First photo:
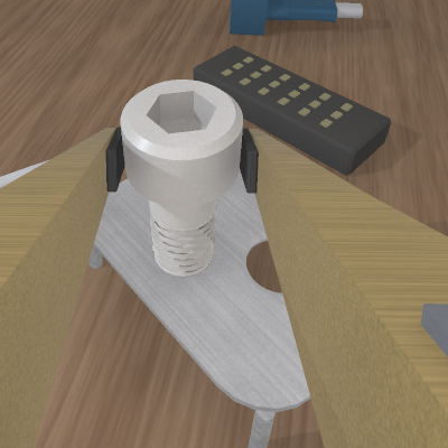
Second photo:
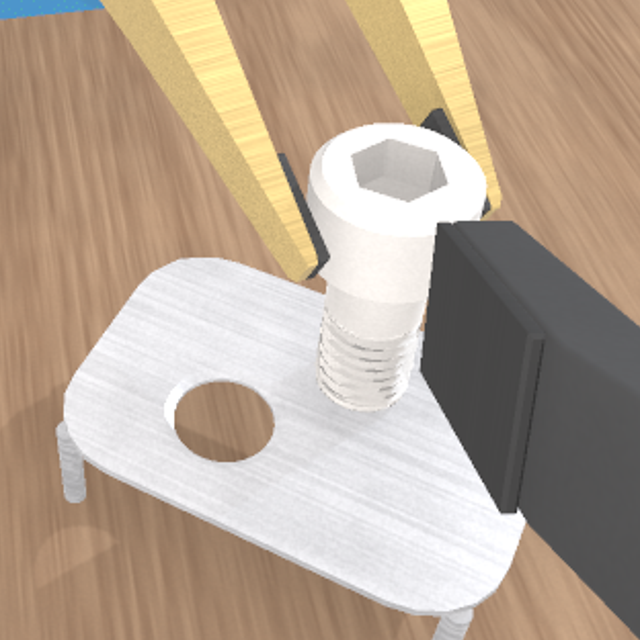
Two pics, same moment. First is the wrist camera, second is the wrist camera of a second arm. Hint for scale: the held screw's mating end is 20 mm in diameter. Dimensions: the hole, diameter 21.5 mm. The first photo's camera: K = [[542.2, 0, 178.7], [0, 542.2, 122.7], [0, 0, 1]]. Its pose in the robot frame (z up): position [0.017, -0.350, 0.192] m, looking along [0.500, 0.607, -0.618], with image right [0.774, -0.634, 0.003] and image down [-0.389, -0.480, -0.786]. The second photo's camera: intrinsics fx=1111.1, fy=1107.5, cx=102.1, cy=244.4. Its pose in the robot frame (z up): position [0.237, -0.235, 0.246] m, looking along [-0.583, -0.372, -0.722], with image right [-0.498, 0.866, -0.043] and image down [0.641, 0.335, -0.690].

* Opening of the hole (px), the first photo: (280, 262)
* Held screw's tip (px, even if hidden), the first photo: (183, 252)
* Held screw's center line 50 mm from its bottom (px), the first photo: (182, 136)
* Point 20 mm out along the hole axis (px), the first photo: (288, 219)
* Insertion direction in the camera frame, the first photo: [0.00, 0.79, 0.62]
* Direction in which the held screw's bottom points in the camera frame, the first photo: [0.01, 0.76, 0.65]
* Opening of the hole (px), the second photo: (223, 416)
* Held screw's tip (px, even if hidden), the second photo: (360, 378)
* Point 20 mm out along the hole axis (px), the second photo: (227, 358)
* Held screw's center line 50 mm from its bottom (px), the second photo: (392, 204)
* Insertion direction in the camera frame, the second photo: [0.04, 0.69, 0.72]
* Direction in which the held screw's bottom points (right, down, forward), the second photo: [0.04, 0.72, 0.69]
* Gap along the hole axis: 1.3 mm
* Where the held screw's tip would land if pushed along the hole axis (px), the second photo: (359, 381)
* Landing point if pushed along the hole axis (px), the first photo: (183, 254)

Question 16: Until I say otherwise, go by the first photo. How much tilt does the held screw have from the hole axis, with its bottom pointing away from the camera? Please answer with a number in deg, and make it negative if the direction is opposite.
2.6

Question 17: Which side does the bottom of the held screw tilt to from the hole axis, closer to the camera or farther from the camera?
Farther

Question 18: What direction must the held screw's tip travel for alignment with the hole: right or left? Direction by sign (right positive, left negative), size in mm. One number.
30.8

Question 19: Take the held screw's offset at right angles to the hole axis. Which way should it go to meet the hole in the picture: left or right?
Right

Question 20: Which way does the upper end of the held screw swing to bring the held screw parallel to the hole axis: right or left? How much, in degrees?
Right, 0.5°

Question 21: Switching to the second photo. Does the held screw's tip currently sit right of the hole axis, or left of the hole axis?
Right

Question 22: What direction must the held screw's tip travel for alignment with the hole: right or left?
Left
